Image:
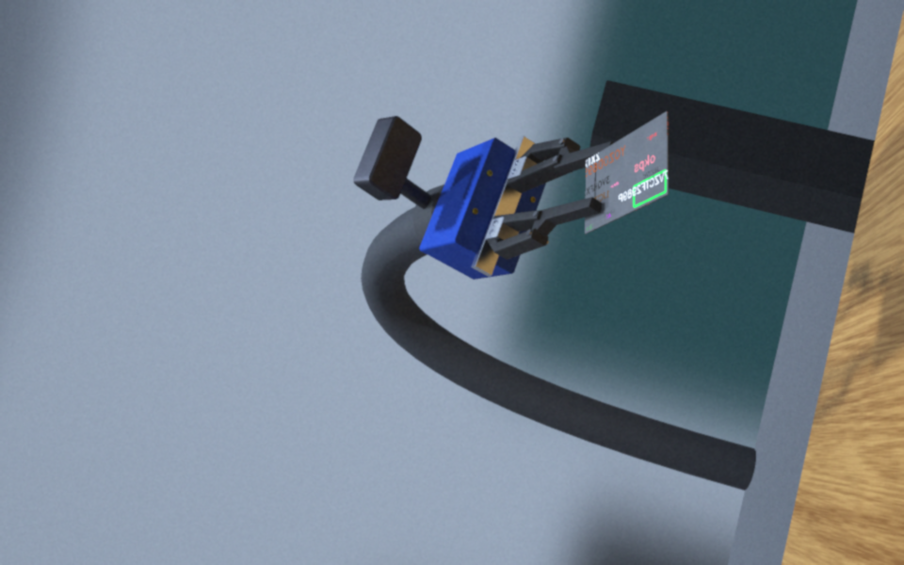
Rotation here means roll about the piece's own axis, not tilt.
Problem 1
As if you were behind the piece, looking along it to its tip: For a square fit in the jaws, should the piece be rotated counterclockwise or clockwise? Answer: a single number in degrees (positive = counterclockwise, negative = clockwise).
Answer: 15
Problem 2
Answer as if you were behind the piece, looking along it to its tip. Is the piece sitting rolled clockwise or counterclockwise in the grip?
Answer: Clockwise
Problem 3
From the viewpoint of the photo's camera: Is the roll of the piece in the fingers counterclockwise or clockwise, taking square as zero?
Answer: Counterclockwise
